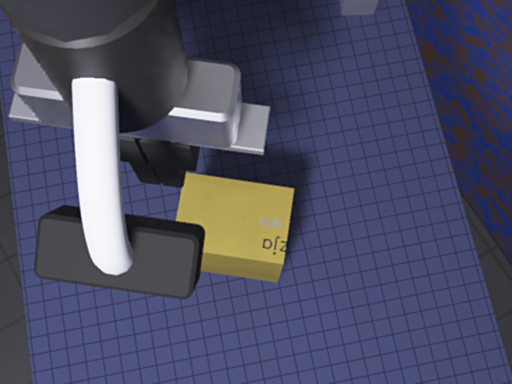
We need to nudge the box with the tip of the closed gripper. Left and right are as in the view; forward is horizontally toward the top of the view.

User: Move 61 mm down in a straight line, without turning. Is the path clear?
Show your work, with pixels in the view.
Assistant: Path of the gripper's tip: (164, 169) to (175, 196)
Height above the table: 139 mm to 78 mm
After 49 mm, a finger hits the box at (187, 206).
Answer: No.
